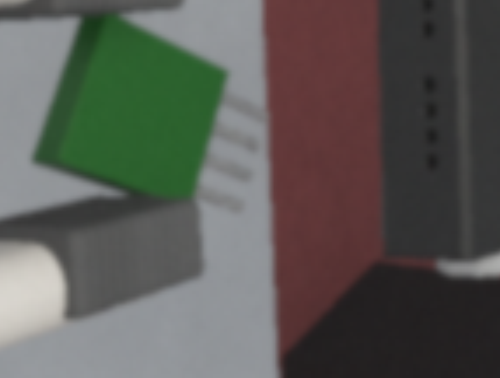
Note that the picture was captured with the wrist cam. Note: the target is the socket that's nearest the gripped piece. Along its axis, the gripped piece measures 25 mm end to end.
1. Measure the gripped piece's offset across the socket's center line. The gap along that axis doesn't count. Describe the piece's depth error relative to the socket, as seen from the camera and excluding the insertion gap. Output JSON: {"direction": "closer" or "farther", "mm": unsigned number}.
{"direction": "farther", "mm": 4}
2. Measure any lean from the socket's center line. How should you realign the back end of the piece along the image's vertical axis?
Tilt it down
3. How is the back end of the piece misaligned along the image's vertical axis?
Tilted up
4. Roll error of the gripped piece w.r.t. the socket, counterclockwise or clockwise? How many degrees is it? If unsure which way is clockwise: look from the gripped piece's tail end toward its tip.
0°
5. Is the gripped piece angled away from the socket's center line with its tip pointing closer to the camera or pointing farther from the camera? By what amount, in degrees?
closer, 1°
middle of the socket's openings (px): [429, 123]
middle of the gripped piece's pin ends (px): [252, 161]
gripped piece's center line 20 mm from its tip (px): [110, 101]
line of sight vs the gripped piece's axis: 48°
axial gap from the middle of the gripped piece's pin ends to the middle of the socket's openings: 30 mm
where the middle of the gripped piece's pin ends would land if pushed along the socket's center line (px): [408, 144]
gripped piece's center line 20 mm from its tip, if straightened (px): [103, 177]
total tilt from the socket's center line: 21°
